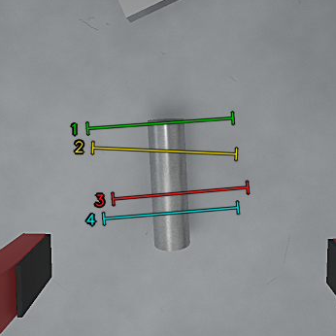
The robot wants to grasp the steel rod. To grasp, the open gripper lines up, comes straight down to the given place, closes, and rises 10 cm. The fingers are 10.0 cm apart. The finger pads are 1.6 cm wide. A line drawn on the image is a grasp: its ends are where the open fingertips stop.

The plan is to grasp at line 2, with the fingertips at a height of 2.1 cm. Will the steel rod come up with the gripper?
No
